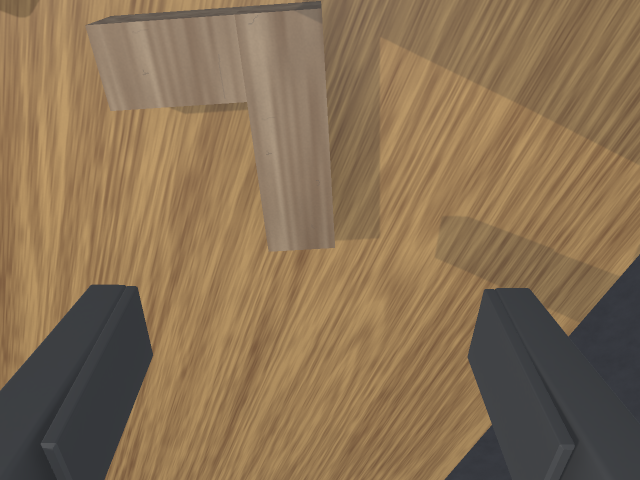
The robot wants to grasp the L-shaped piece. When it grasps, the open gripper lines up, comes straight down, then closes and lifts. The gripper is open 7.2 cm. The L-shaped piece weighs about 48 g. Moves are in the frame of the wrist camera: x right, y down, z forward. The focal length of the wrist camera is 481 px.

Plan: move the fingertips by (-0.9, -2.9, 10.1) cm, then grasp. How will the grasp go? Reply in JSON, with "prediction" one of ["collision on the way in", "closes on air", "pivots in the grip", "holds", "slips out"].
{"prediction": "holds"}

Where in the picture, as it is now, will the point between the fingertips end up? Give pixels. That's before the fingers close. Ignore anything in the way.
(295, 213)

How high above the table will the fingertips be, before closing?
0.3 cm
